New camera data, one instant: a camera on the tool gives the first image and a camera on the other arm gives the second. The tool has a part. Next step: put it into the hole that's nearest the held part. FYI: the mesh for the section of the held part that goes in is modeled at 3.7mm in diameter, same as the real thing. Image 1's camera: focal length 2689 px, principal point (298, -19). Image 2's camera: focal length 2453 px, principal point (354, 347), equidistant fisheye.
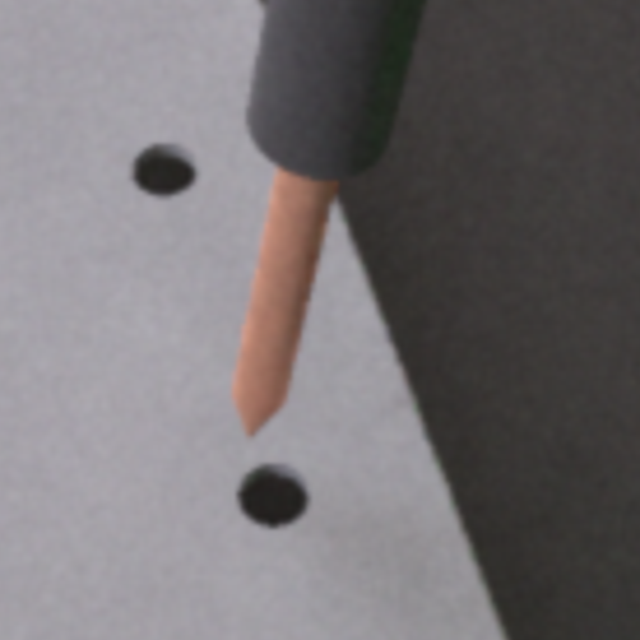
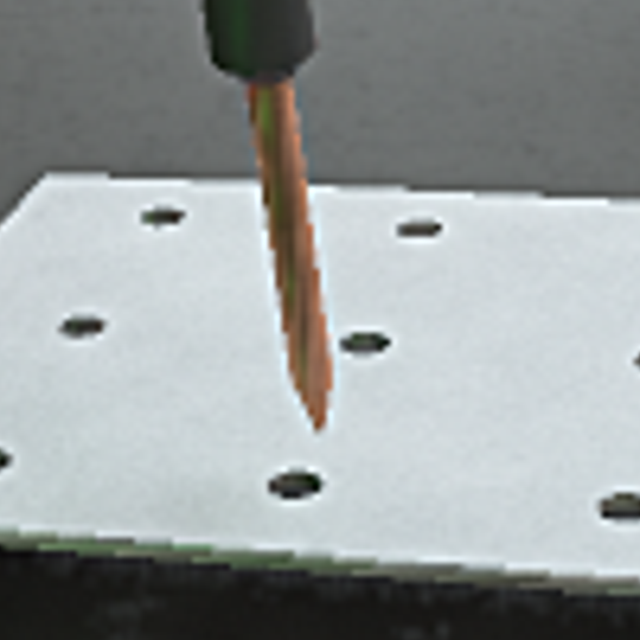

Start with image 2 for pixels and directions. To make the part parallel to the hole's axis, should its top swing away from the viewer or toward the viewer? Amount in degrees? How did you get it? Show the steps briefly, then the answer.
Tip at (320, 432)
30 mm back along its center line: (274, 126)
If it were straight, that would be at (304, 108)
The difference has a component of 13.3 px toward the viewer
At about 4.19 px/mm, that's 13.3 / 4.19 = 3.2 mm
Its top leans asin(3.2 / 30) = 6° that way, so its tip points away from the viewer
Answer: away, 6°
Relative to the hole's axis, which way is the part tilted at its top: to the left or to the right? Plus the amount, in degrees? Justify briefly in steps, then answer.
Tip at (320, 432)
30 mm back along its center line: (274, 126)
If it were straight, that would be at (304, 108)
The difference has a component of 30.9 px to the left
At about 12.25 px/mm, that's 30.9 / 12.25 = 2.5 mm
Its top leans asin(2.5 / 30) = 5° that way, so its tip points to the right
Answer: left, 5°
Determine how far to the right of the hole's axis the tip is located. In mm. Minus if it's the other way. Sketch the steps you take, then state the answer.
Tip at (320, 432), hole at (295, 484)
Gap along the axis ≈ 4.9 mm
Pushed straight in, it lands at (322, 481)
Its miss has a component of 27.8 px to the right
Scale that way ≈ 11.35 px/mm
Offset = 27.8 / 11.35 = 2.4 mm
Answer: 2.4
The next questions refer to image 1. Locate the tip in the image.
(250, 434)
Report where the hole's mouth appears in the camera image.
(273, 495)
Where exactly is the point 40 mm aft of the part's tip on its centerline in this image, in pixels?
(326, 86)
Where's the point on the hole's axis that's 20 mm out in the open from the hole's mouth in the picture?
(268, 338)
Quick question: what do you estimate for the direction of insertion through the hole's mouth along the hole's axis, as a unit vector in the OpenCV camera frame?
[0.01, 0.64, 0.77]
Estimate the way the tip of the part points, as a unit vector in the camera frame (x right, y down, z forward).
[-0.12, 0.63, 0.77]
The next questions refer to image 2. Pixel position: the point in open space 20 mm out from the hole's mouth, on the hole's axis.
(283, 277)
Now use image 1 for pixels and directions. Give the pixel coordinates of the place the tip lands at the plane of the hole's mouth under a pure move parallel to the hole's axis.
(252, 470)
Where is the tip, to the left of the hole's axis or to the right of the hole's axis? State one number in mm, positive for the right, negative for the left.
-1.4
